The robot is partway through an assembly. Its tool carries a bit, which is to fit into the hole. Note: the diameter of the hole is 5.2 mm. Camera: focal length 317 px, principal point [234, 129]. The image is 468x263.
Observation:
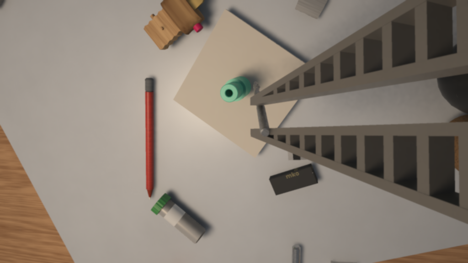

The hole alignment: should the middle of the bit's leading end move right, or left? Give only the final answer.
left
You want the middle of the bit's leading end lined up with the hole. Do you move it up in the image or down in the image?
down
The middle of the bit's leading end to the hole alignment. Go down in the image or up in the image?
down
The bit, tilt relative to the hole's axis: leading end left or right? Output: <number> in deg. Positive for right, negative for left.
-14
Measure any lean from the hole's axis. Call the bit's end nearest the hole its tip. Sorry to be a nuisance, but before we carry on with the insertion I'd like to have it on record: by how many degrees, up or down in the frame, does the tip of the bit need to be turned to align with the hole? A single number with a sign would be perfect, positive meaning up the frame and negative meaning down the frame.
-16°
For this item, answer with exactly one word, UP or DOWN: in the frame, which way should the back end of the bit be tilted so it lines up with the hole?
UP
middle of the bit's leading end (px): [256, 84]
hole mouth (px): [228, 93]
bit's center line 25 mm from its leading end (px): [259, 100]
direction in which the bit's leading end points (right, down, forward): [-0.01, -0.50, 0.87]
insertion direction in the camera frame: [0.24, -0.24, 0.94]
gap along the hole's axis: 0.1 cm
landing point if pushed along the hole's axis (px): [256, 84]
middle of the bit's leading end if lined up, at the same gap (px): [228, 93]
